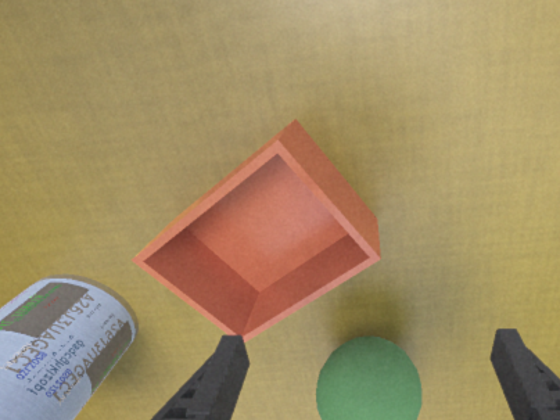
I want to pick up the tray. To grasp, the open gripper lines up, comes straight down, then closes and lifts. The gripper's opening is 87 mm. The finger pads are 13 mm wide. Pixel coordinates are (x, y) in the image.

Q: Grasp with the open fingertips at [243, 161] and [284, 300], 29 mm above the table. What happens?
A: A finger hits the tray on the way in.
